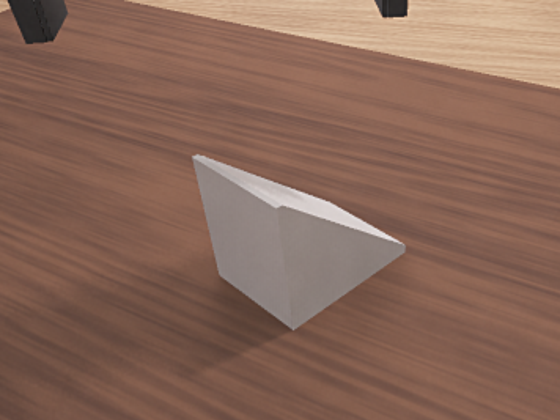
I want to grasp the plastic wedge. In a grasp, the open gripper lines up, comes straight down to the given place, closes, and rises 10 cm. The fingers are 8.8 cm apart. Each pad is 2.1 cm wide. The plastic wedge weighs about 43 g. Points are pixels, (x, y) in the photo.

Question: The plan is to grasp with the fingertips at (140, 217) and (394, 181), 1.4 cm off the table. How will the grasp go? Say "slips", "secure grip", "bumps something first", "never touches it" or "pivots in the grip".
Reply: slips
